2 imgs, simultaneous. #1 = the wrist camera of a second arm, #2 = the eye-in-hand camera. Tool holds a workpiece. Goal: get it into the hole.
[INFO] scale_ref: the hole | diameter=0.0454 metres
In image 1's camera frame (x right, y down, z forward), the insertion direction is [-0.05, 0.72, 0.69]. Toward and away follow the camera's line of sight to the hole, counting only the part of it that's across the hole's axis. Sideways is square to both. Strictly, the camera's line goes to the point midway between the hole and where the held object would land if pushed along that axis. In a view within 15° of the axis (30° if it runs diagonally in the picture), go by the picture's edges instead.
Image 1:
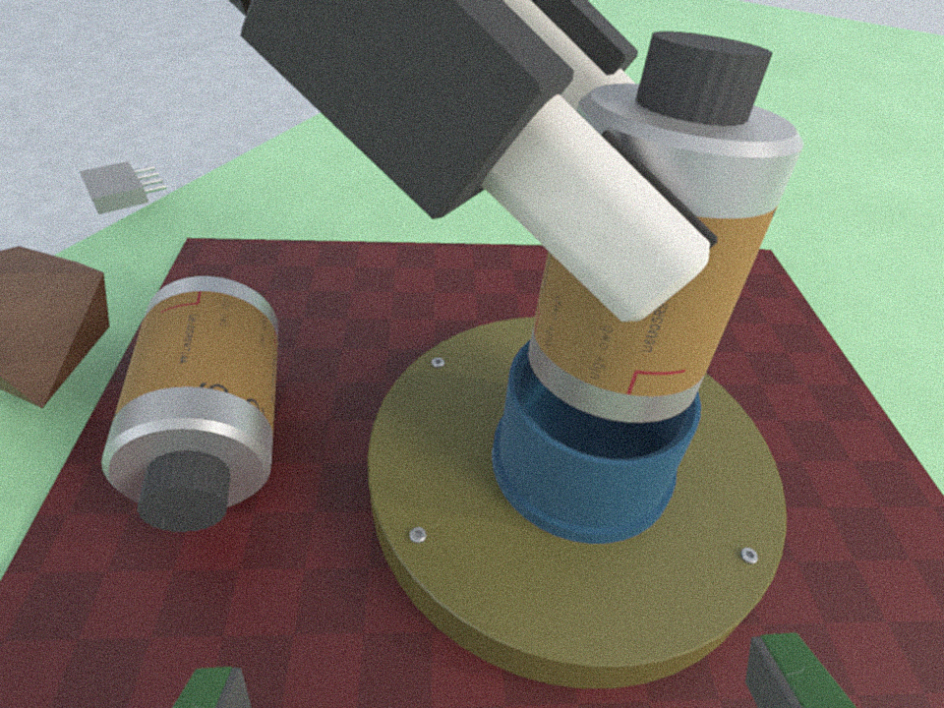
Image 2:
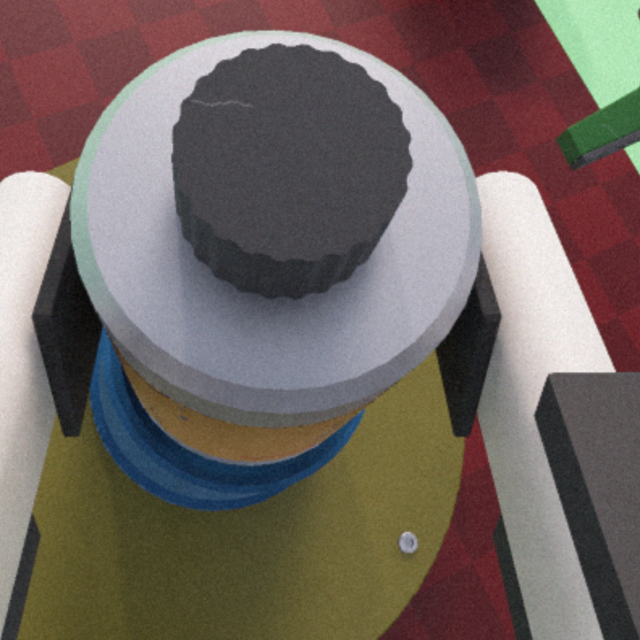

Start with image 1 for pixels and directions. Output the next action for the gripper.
Swing the workpiece's top 8° toward the camera, pivoting on its lower end. Then slide it straight in.
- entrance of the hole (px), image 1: [603, 386]
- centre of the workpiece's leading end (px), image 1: [609, 370]
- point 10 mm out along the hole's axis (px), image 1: [611, 360]
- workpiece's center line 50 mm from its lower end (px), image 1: [665, 189]
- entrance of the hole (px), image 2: [242, 350]
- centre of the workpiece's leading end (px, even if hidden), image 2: [248, 341]
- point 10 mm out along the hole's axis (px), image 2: [253, 339]
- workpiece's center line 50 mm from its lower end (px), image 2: [269, 250]
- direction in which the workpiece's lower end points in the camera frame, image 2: [-0.07, 0.33, 0.94]
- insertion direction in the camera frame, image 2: [-0.21, 0.32, 0.92]
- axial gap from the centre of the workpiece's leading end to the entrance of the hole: 6.4 mm
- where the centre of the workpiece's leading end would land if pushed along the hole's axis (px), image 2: [242, 349]
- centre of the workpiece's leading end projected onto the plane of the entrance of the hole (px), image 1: [604, 386]
